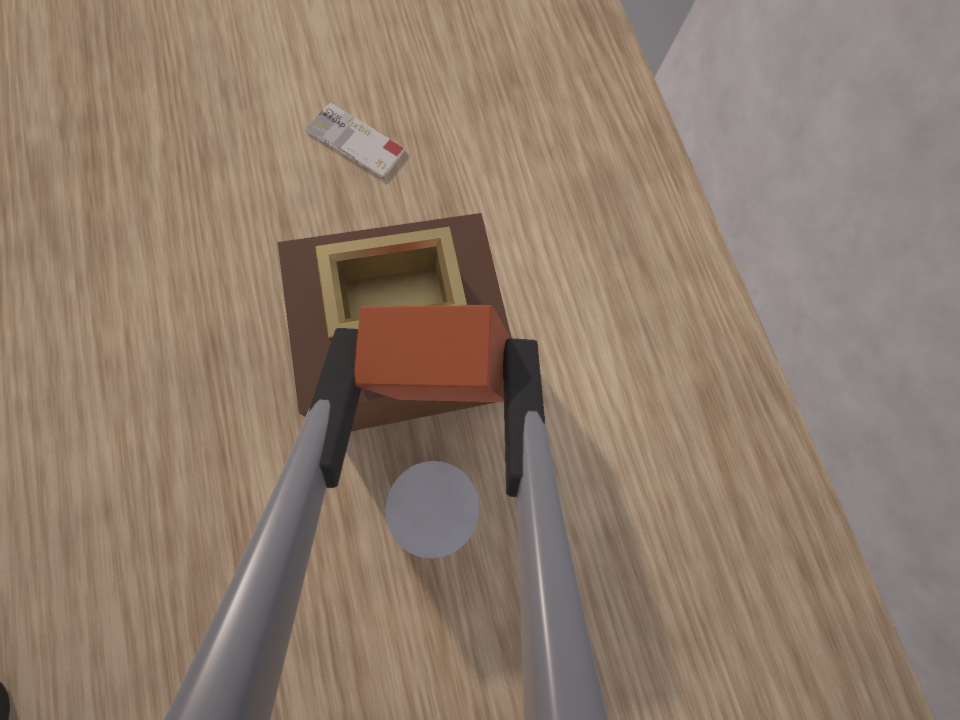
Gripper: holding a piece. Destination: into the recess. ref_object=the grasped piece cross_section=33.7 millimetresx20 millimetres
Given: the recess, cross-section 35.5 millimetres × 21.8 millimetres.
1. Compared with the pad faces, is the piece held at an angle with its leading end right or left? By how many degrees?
right, 13.5°
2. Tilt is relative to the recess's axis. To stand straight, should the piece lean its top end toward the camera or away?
away
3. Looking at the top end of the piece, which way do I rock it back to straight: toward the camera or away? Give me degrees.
Away from the camera, 2.6°
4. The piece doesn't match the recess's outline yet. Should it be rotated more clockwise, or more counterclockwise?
It should be rotated more counterclockwise.
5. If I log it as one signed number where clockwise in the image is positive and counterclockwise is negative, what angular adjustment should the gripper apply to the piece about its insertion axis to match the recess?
-14.9°
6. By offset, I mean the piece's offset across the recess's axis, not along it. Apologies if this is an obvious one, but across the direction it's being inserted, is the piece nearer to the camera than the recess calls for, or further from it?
nearer
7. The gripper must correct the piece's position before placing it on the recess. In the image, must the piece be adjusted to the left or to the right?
To the left
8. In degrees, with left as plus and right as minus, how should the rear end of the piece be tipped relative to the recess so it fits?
-16.1°
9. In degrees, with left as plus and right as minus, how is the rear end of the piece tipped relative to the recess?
+16.1°
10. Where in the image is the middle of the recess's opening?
(391, 279)
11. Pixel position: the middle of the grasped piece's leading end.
(454, 368)
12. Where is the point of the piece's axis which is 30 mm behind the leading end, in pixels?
(425, 348)
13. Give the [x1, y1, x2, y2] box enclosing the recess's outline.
[335, 243, 447, 317]
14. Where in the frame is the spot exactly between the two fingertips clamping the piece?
(437, 344)
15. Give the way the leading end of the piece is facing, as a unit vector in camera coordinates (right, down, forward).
[0.19, 0.19, 0.97]
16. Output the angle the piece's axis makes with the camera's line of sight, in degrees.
16.8°
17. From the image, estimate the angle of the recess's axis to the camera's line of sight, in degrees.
24.8°
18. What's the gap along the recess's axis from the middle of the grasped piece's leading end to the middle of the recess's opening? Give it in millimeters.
12 mm
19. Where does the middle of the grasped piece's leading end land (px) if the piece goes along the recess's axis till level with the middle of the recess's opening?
(452, 377)
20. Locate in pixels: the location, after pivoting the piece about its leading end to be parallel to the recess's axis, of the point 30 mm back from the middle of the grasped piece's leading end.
(458, 339)
